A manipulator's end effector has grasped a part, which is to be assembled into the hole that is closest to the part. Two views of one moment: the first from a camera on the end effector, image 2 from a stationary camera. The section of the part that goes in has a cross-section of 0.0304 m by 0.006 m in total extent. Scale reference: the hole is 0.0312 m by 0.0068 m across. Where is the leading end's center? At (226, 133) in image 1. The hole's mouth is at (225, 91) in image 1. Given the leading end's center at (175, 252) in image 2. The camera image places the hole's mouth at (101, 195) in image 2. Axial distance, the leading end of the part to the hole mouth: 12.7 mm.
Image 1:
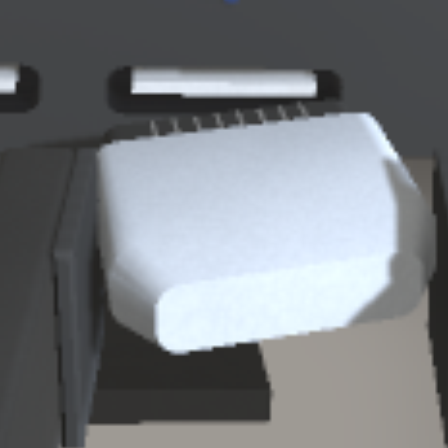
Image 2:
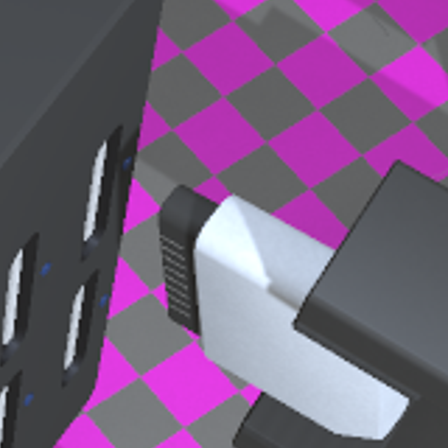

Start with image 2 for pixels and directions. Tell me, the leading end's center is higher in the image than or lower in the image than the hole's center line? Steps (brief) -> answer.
Leading end at (175, 252), hole at (101, 195)
Gap along the axis ≈ 12.7 mm
Pushed straight in, it lands at (94, 205)
Its miss has a component of 12.0 px down in the image
Scale that way ≈ 7.4 px/mm
Offset = 12.0 / 7.4 = 1.6 mm
Answer: lower
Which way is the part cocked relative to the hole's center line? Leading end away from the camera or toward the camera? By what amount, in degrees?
8° away
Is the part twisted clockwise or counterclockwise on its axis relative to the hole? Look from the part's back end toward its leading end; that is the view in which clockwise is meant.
counterclockwise
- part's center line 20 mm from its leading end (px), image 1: (262, 223)
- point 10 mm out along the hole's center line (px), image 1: (229, 132)
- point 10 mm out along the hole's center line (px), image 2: (164, 232)
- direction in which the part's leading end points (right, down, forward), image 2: [-0.75, -0.47, 0.47]
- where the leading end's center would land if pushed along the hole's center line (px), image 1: (220, 81)
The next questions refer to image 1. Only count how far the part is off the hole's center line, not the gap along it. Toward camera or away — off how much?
1.6 mm toward the camera.
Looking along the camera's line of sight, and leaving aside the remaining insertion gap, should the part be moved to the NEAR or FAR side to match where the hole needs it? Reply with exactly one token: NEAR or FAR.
FAR
